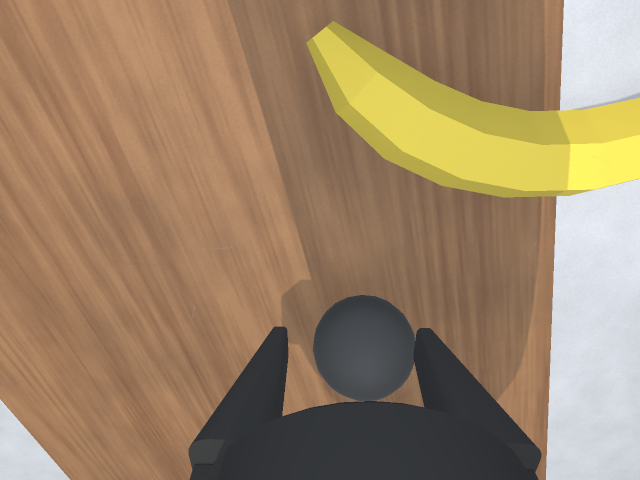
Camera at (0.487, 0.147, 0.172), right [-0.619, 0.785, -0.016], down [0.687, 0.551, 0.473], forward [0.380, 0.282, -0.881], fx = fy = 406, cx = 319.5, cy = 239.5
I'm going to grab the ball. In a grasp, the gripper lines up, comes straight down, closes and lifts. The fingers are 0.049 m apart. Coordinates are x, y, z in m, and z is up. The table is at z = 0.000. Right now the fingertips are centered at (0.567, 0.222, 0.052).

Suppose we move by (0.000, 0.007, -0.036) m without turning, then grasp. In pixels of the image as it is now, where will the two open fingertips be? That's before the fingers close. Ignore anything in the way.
(306, 295) and (410, 295)

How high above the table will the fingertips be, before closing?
0.016 m

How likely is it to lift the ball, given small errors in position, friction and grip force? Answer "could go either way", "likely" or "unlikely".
could go either way

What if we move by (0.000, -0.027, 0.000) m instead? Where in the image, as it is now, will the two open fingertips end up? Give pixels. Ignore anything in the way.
(229, 306) and (362, 308)

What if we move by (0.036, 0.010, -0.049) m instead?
(270, 326) and (362, 327)
